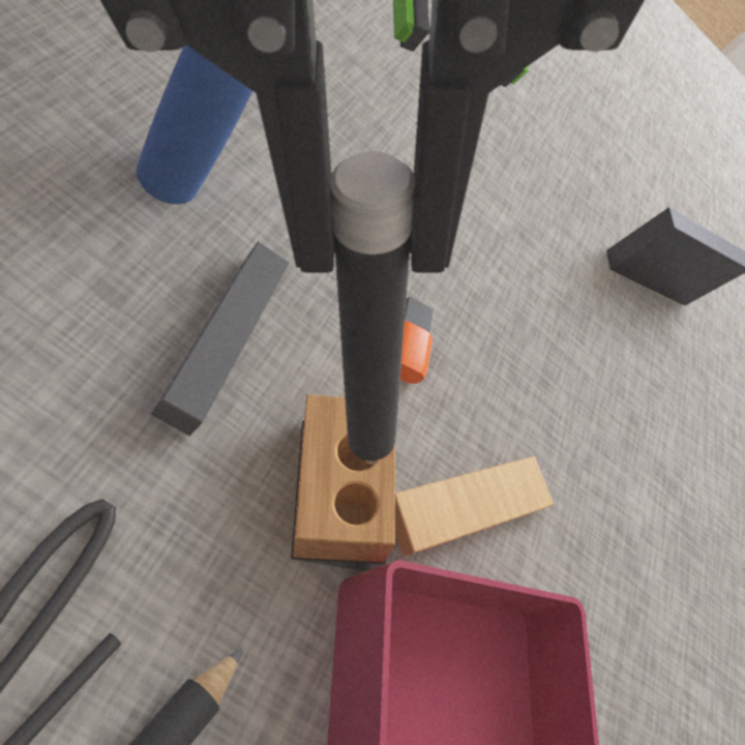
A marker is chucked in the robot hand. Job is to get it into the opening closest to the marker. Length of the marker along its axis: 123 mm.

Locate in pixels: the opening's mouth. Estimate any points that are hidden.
(355, 503)
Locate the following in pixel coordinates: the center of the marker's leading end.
(371, 463)
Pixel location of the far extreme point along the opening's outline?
(362, 483)
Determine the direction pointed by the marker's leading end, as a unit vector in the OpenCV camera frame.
[0.00, 0.51, 0.86]
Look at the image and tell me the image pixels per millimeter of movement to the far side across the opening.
2.6
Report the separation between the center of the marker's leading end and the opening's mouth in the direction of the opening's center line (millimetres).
35.8 mm
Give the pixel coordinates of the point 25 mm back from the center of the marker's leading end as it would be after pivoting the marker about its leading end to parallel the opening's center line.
(382, 432)
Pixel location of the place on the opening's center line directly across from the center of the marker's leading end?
(367, 469)
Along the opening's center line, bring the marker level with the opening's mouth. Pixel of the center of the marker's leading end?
(359, 498)
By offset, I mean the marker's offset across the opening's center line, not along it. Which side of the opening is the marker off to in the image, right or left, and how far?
Right, 0.7 mm
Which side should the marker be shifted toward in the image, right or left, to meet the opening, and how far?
Left, 0.7 mm
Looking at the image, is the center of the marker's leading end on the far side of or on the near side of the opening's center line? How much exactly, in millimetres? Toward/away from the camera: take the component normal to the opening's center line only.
far side, 2.3 mm
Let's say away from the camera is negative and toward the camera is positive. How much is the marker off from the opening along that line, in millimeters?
-2.3 mm
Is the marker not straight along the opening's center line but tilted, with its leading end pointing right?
yes
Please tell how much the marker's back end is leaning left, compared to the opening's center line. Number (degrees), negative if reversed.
7.3
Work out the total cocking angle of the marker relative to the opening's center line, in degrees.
7.3°
